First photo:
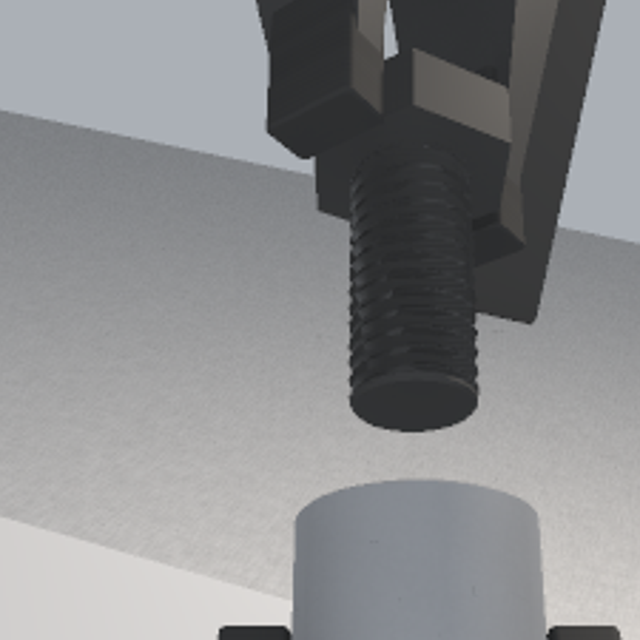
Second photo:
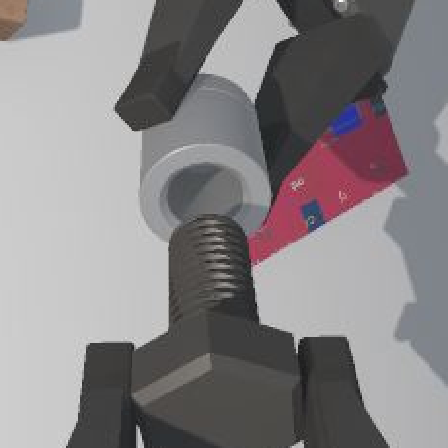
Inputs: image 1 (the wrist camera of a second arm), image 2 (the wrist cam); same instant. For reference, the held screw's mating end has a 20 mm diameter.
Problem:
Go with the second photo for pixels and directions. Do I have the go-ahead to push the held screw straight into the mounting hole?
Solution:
Yes. It's lined up and straight, so push it straight in.
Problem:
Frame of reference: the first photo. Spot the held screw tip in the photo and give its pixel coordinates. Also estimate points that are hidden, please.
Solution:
(414,407)
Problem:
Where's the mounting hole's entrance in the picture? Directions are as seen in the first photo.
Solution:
(416,523)
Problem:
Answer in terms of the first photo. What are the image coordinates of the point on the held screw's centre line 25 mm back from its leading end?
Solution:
(411,264)
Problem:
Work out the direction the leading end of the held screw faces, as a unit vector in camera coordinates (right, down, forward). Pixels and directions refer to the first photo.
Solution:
[0.00, 0.92, -0.40]
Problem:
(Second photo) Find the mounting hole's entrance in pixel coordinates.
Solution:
(205,201)
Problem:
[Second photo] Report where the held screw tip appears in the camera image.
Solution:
(208,244)
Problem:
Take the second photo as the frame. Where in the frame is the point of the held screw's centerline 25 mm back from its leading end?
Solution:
(213,316)
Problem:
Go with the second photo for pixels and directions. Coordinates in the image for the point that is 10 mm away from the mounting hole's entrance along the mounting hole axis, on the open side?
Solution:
(207,224)
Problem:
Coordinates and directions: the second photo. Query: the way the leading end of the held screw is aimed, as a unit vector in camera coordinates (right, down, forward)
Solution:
[-0.03, -0.60, 0.80]
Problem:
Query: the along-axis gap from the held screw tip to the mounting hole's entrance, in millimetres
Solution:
18.2
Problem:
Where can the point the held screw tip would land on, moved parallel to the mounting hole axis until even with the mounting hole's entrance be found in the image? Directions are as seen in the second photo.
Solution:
(205,201)
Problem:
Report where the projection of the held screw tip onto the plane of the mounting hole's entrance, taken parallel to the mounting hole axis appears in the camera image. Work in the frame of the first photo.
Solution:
(416,523)
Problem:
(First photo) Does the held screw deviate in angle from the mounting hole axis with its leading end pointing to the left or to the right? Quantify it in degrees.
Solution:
0°
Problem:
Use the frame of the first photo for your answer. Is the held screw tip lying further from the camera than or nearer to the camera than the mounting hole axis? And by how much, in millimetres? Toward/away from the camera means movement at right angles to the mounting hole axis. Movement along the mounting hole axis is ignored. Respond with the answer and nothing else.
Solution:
0.0 mm
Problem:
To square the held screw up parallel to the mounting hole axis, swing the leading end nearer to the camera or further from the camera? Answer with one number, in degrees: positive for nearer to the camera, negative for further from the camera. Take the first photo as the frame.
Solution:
0
